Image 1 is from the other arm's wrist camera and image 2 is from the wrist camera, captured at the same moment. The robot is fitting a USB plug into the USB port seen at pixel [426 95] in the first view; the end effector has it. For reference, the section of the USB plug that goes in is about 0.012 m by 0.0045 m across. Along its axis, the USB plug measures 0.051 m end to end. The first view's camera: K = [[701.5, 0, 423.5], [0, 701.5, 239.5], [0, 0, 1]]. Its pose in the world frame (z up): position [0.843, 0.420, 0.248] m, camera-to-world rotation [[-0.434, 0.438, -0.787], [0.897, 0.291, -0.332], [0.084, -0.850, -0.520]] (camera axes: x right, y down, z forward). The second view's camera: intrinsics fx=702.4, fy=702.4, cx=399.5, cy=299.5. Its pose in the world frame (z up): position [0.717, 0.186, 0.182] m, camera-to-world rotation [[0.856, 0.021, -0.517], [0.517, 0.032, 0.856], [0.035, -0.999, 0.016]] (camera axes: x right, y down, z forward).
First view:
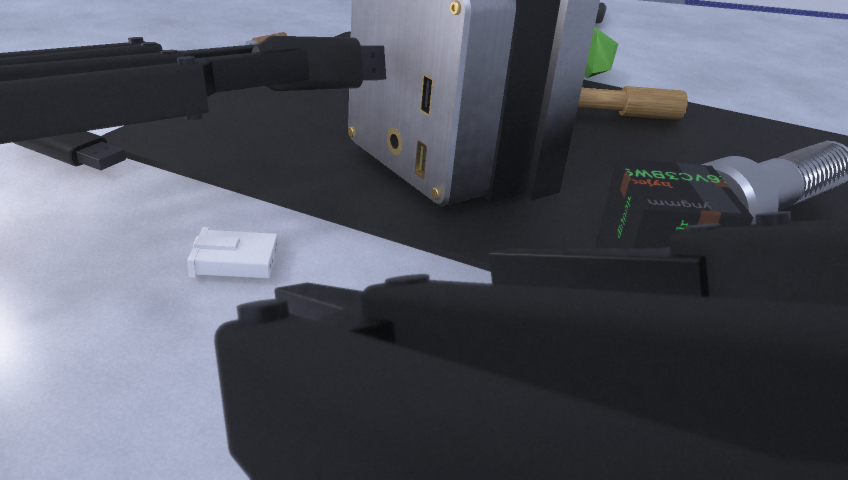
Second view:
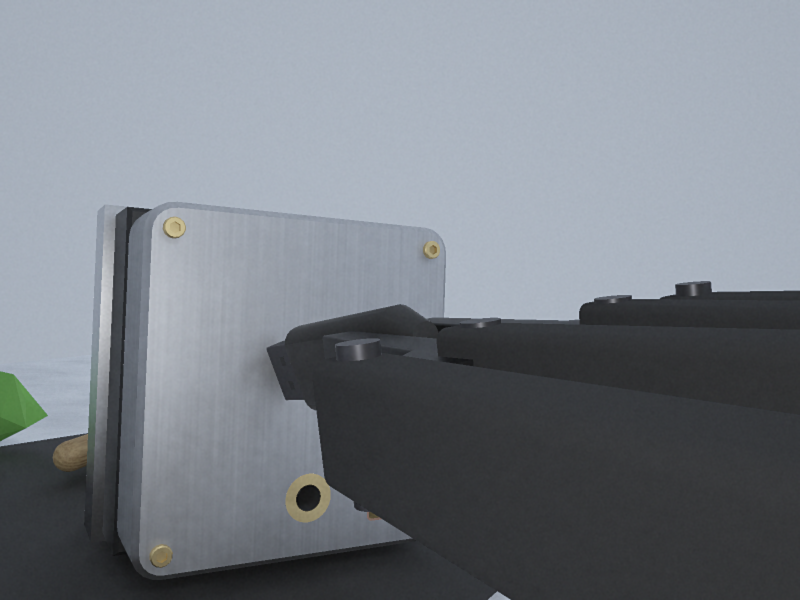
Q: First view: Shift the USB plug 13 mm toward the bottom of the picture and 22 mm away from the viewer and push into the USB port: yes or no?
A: No. That move goes the wrong way. Swing the USB plug's tail end 5° toward the bottom of the picture and 8° away from the viewer, pivoting on its tip. Twist it 21° clockwise, as seen from its tail end. Move the USB plug 13 mm toward the bottom of the picture and 22 mm toward the viewer. Then push it straight in.

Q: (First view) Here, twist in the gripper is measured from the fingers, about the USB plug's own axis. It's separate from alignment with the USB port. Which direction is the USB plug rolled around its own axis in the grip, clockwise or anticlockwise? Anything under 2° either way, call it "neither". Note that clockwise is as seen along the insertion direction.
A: anticlockwise

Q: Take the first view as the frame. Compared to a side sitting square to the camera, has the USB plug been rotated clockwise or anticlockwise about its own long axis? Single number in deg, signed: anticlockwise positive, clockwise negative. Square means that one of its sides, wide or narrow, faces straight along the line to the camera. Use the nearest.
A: 5
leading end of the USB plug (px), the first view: (381, 63)
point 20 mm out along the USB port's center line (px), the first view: (377, 103)
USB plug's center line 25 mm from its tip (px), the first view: (325, 63)
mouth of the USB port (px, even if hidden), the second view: (383, 384)
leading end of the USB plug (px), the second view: (284, 370)
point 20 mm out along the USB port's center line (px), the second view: (428, 395)
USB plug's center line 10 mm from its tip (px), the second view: (306, 368)
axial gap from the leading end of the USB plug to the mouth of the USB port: 3 mm
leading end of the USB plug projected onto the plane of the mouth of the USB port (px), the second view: (279, 369)
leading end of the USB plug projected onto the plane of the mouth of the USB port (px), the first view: (387, 62)
